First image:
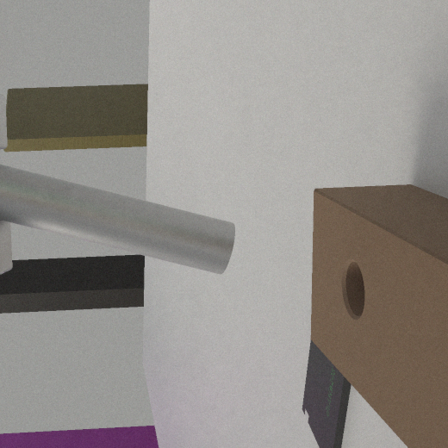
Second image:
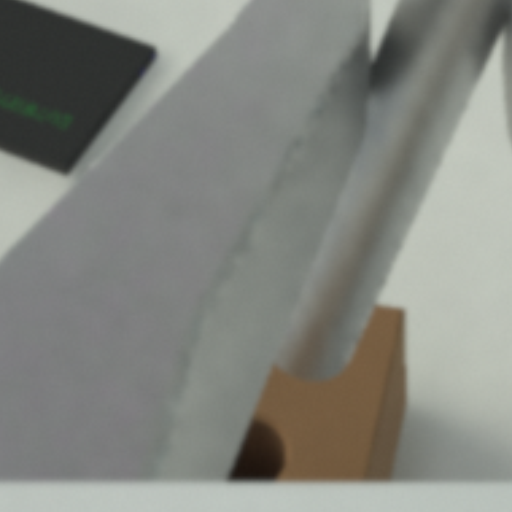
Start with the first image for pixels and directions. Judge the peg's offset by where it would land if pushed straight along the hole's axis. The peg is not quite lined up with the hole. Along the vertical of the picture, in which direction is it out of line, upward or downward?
Upward

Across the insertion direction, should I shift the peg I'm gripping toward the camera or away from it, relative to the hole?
I should shift it away from the camera.

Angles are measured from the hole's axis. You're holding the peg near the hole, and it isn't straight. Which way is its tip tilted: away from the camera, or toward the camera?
away

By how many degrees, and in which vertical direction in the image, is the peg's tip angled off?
16° down
